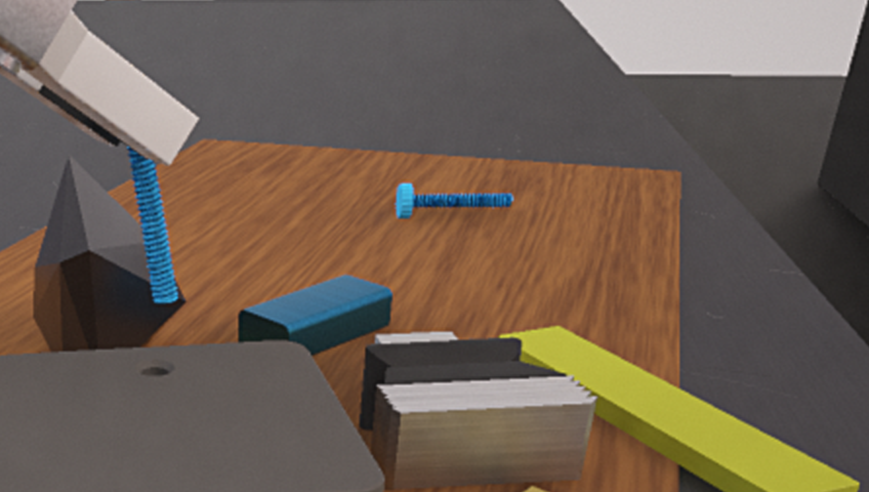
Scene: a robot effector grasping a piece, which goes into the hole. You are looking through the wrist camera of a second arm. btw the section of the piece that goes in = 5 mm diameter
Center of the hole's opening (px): (154, 367)
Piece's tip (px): (166, 299)
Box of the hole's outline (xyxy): [140, 361, 168, 373]
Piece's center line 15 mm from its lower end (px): (153, 224)
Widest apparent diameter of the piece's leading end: 25 px
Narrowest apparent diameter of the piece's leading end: 7 px
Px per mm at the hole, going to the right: 5.3
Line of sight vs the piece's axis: 73.3°
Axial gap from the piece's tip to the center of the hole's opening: 10.4 mm
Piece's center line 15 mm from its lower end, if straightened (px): (165, 224)
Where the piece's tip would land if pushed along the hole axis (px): (166, 349)
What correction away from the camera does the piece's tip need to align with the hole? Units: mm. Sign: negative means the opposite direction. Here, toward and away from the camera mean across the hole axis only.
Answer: -8.9
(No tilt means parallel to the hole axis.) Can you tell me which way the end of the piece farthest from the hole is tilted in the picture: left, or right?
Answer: Left
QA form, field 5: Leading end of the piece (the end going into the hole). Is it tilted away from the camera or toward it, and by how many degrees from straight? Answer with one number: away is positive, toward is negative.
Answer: -3.8°
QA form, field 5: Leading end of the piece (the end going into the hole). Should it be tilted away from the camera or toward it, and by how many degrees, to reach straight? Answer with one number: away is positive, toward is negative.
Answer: 3.8°
